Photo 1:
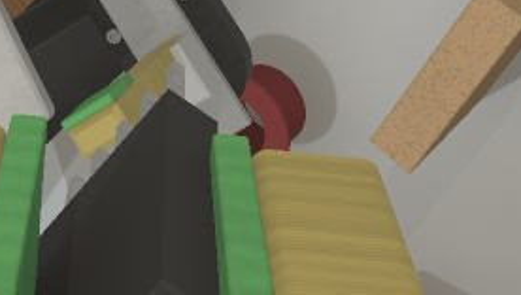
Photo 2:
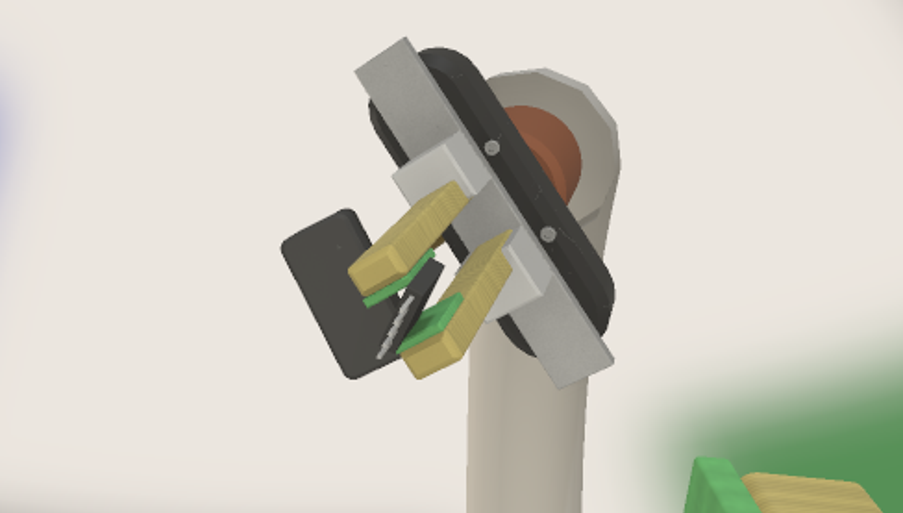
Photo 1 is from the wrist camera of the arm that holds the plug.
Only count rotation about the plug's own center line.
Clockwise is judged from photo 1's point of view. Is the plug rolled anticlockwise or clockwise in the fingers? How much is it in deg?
clockwise, 31°
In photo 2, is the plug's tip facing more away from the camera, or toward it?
toward
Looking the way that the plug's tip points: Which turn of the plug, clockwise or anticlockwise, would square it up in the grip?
anticlockwise
